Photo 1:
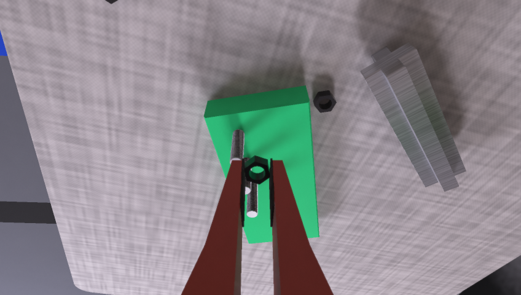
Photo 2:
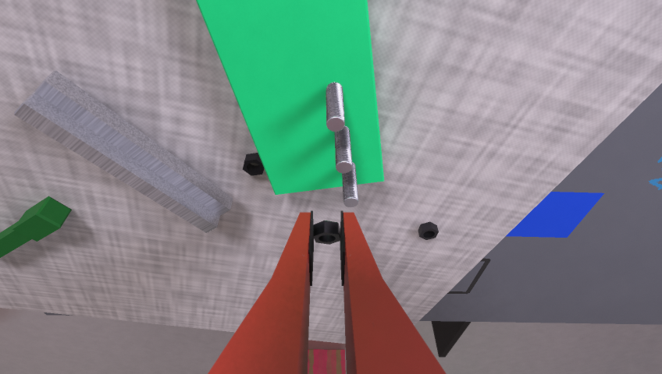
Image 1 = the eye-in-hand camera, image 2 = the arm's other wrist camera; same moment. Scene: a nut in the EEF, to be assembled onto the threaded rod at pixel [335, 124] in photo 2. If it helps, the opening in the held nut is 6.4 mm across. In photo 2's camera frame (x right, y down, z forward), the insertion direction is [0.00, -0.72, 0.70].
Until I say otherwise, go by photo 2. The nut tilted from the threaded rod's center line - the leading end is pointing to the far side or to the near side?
near side
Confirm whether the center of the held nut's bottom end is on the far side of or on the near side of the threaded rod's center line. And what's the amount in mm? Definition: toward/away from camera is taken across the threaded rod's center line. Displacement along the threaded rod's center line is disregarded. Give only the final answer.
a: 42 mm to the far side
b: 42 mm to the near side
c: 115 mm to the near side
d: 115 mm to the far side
a
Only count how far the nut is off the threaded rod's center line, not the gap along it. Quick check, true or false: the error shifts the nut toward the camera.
False
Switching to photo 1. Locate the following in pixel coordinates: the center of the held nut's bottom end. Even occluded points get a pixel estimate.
(257, 166)
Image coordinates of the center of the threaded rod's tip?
(252, 214)
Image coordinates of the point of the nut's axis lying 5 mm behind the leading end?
(257, 173)
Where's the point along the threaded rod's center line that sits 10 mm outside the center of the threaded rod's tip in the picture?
(251, 230)
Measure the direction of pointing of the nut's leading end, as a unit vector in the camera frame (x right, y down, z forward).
[0.01, -0.47, 0.88]
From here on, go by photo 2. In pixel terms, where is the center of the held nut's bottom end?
(326, 226)
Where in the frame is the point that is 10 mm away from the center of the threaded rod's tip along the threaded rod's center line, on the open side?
(336, 144)
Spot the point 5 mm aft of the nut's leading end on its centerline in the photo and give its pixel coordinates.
(327, 238)
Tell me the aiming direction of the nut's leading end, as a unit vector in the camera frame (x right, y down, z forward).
[-0.01, -0.84, 0.54]
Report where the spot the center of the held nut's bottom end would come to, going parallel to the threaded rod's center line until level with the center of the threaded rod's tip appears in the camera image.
(326, 211)
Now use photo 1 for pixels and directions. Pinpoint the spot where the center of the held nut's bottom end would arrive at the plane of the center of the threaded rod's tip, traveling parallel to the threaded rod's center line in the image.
(257, 154)
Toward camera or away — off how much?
42 mm toward the camera.
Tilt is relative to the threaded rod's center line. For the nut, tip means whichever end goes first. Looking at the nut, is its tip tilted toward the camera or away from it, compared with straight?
away
